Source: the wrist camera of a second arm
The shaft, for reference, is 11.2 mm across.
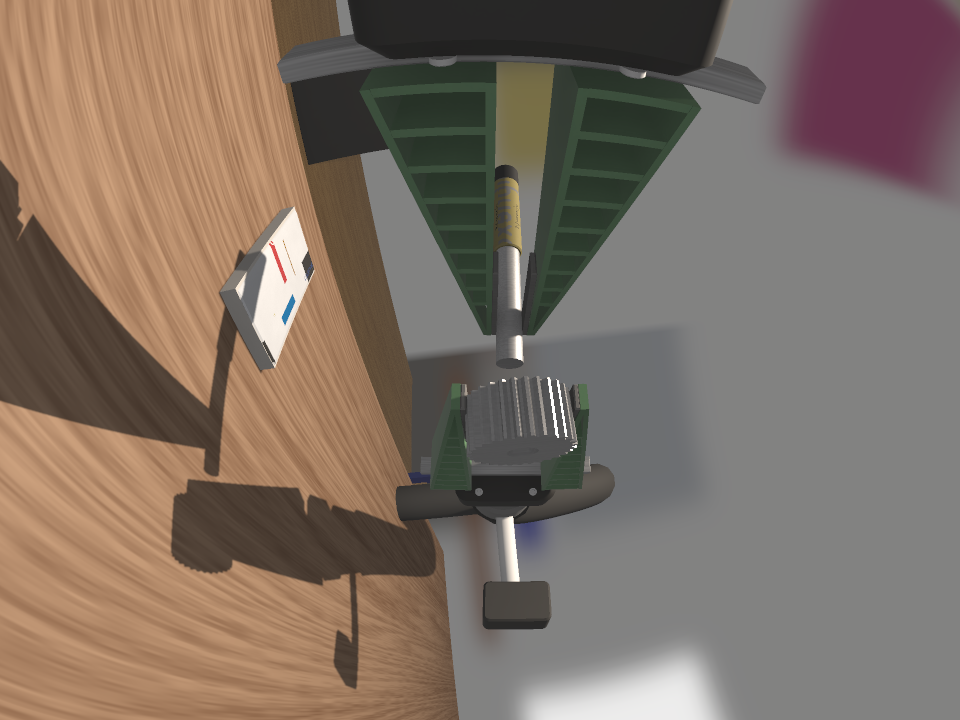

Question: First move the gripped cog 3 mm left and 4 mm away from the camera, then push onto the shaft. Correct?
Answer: No. Swing the gripped cog's tail end 5° left and 4° away from the camera, pivoting on its leading end. Then make that move, and slide it straight on.
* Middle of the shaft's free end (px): (509, 363)
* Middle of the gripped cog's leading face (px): (517, 399)
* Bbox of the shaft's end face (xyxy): [495, 358, 523, 368]
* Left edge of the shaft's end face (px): (495, 363)
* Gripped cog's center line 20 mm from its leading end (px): (522, 449)
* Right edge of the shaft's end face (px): (523, 363)
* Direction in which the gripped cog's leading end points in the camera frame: [-0.07, -0.87, 0.48]
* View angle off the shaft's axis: 67°
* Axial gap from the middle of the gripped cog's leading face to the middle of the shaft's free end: 16 mm
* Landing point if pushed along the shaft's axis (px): (516, 359)
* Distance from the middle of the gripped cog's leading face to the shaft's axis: 5 mm
